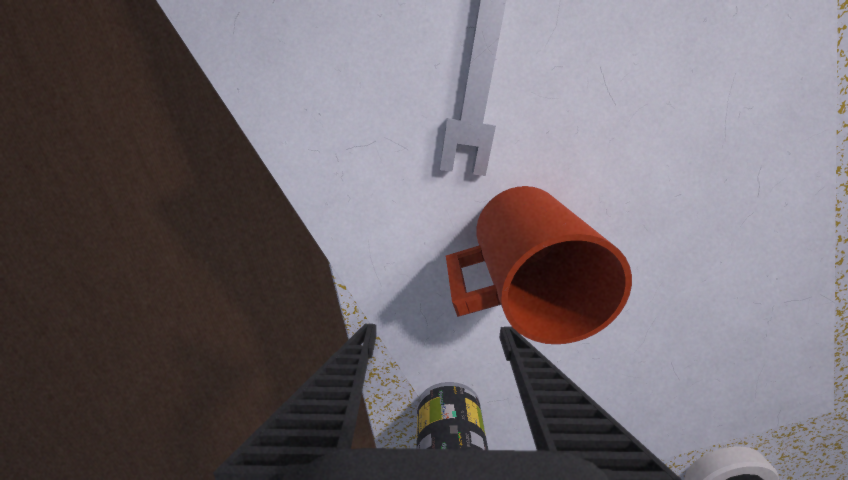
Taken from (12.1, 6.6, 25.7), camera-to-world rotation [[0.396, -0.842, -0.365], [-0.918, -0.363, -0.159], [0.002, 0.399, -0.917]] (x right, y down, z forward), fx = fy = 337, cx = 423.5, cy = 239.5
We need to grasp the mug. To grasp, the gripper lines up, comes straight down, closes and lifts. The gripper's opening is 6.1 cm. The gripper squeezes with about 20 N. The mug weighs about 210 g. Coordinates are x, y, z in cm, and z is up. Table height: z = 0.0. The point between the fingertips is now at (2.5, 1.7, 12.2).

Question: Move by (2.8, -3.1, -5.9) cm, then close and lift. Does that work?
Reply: Yes

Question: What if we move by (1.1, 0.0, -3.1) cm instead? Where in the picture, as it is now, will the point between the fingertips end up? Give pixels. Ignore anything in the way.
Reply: (444, 280)

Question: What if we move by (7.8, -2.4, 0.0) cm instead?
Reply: (566, 211)
